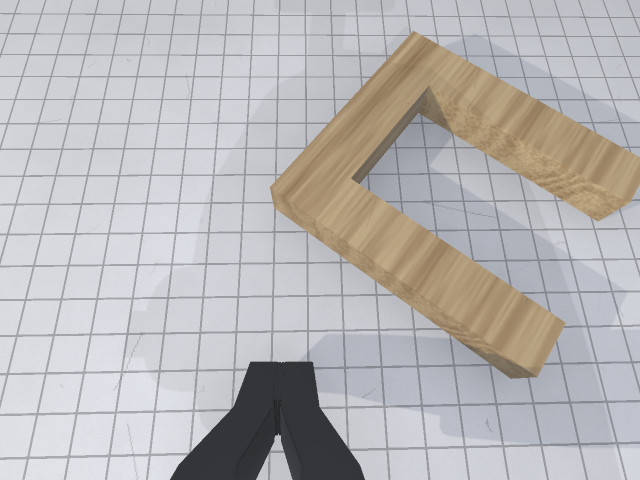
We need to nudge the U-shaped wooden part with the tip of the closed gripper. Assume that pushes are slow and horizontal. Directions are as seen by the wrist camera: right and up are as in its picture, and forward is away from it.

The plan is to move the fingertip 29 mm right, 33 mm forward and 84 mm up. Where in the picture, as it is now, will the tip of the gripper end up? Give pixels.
[356, 159]

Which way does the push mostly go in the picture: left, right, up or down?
up

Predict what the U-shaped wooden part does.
It slides, and turns clockwise by about 20° (seen from above).
